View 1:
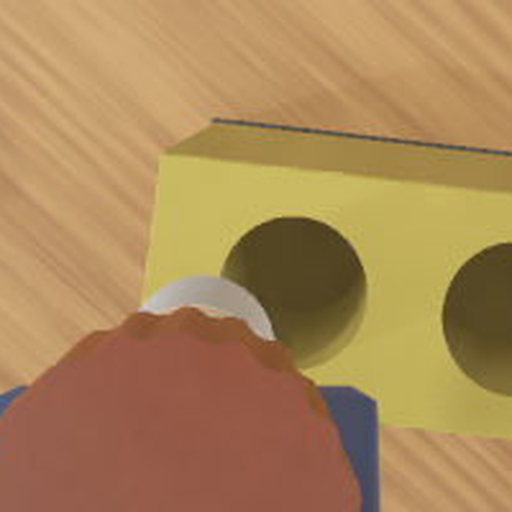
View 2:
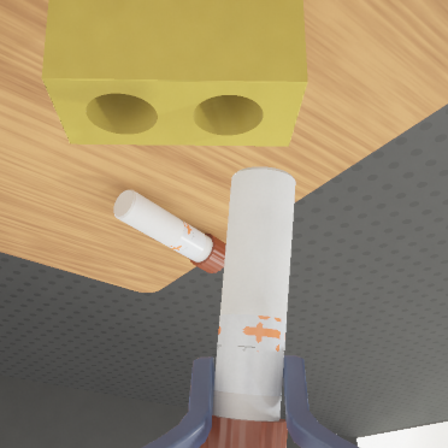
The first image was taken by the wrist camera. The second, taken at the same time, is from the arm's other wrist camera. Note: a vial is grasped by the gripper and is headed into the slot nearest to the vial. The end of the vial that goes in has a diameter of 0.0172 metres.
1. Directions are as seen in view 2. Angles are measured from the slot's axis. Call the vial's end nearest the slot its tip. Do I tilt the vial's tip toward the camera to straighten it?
No.
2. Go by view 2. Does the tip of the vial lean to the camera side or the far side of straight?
It leans to the camera side, by 7°.
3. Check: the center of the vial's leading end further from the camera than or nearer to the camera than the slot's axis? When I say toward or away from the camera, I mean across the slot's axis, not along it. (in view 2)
nearer
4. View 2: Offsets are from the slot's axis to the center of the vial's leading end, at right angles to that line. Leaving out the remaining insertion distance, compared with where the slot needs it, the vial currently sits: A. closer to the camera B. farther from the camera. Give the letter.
A
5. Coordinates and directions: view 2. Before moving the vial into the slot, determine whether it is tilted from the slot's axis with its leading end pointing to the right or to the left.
right
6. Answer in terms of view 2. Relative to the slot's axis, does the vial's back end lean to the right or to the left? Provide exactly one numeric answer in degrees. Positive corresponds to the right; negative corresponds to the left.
-6
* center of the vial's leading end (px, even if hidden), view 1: (200, 352)
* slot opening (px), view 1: (292, 292)
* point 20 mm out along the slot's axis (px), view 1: (283, 328)
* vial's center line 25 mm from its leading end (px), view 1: (193, 387)
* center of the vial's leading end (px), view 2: (263, 177)
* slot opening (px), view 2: (228, 116)
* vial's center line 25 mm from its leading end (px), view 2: (256, 268)
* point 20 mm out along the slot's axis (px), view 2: (228, 180)
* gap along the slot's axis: 20.9 mm
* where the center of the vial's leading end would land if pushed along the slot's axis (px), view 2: (261, 109)
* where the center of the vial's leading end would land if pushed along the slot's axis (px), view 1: (221, 311)
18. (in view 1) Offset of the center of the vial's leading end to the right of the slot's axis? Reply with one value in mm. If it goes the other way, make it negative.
-9.5
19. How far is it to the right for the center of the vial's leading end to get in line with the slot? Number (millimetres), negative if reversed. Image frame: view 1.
+9.5
